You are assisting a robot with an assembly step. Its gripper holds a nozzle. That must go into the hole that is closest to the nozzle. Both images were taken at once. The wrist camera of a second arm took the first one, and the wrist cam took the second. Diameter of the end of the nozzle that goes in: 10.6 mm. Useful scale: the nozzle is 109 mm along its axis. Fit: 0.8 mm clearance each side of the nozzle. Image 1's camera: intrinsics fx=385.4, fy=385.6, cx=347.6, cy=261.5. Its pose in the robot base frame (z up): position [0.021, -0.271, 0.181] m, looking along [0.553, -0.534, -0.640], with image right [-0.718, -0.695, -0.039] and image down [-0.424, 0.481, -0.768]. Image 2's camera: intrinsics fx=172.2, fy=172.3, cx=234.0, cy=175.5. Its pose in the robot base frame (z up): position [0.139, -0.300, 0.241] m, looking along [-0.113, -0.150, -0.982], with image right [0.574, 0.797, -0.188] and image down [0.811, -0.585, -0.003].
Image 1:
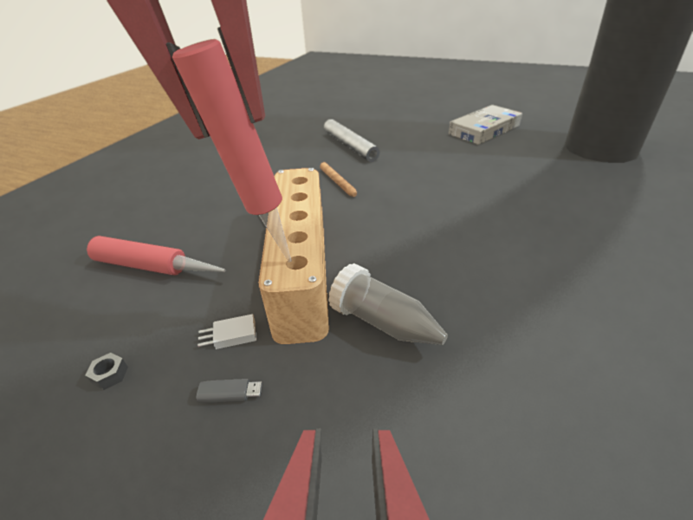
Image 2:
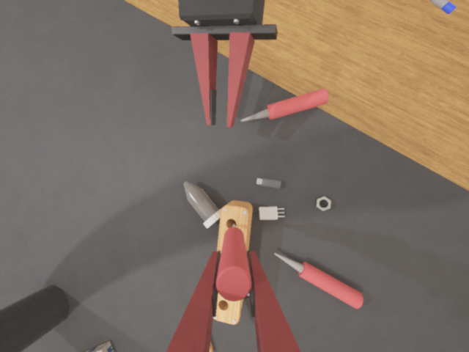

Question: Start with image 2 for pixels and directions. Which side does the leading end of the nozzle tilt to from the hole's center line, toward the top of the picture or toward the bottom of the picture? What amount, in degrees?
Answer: 0°
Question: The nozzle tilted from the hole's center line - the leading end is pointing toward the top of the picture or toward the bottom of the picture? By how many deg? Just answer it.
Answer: 0°
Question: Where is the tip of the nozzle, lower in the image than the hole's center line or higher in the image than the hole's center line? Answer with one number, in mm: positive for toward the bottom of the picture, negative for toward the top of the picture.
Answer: +0.4
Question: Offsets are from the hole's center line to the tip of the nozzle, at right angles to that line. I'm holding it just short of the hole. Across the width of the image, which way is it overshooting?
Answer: To the right.
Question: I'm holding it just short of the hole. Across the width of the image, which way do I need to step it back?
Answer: To the left.
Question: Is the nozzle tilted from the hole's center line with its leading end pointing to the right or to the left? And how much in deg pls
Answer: 11° left
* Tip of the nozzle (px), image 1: (289, 261)
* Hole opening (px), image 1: (296, 262)
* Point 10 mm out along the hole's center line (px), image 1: (294, 248)
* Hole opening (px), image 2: (231, 224)
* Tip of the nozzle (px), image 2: (234, 224)
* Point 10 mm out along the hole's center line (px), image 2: (229, 226)
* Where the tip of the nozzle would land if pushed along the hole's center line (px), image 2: (234, 224)
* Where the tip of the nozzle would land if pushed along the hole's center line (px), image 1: (290, 263)
